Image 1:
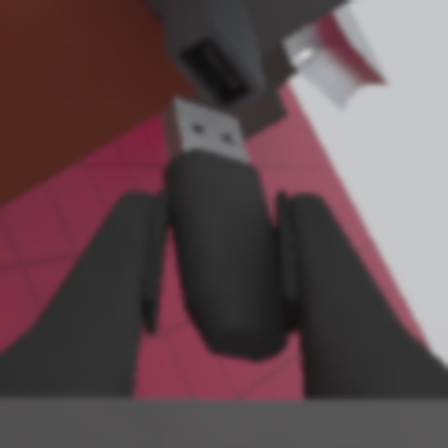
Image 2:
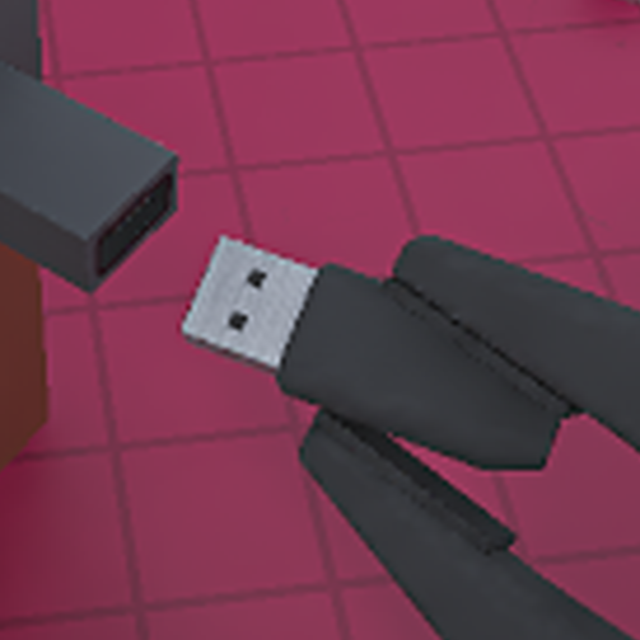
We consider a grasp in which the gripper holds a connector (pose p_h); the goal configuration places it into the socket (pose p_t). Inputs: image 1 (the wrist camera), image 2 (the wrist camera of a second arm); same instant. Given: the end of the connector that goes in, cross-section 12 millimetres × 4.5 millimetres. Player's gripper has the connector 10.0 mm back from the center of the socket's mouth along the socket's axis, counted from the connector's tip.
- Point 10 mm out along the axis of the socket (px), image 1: (220, 106)
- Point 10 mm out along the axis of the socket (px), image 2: (205, 263)
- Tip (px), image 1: (199, 117)
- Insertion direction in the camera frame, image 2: [-0.78, -0.42, 0.45]
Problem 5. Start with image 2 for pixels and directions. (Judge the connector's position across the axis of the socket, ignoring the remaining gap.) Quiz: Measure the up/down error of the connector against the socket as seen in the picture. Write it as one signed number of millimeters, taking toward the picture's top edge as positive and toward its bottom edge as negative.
-3 mm
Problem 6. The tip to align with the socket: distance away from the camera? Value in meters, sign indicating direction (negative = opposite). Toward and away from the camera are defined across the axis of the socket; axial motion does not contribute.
-0.003
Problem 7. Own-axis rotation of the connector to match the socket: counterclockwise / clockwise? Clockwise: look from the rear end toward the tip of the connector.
Clockwise
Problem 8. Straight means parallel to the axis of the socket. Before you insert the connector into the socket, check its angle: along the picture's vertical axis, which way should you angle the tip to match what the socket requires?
Up
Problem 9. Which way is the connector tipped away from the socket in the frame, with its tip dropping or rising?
dropping
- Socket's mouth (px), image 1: (216, 73)
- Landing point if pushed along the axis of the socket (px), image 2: (132, 249)
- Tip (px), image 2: (202, 288)
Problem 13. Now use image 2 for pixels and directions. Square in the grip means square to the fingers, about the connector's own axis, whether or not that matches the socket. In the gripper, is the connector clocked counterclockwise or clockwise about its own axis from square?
Clockwise
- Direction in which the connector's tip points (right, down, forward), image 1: [-0.19, -0.67, 0.71]
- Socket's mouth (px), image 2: (134, 223)
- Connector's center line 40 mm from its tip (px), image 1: (246, 337)
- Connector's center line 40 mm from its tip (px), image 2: (548, 417)
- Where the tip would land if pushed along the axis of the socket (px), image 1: (196, 82)
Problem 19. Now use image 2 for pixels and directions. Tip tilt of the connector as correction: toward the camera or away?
As correction, the tip should be tilted 7° away from the camera.
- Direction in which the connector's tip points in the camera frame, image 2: [-0.89, -0.31, 0.32]
